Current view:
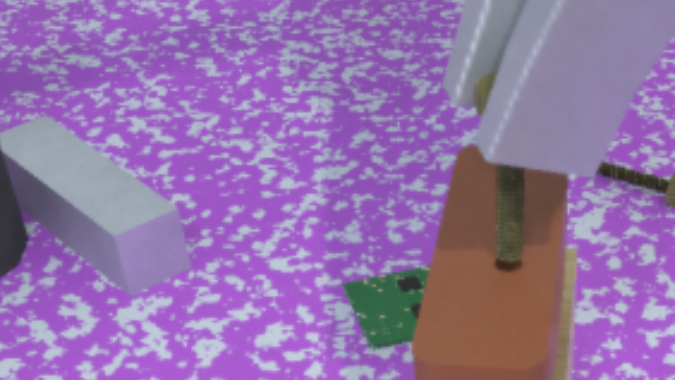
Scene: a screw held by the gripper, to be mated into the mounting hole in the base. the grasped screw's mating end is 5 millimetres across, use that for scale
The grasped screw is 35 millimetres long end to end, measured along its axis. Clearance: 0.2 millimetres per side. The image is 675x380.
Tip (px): (509,254)
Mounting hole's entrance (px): (508,263)
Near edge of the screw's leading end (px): (509,262)
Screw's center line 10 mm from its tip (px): (510,209)
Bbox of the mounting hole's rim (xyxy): [494, 255, 522, 271]
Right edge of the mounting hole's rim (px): (522,263)
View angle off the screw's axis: 53 deg
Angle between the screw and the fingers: 19 deg
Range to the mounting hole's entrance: 23.3 cm
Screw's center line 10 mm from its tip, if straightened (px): (509,208)
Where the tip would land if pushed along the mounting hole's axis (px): (509,260)

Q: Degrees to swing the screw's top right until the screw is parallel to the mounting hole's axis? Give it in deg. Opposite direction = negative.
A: -1
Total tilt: 2 deg
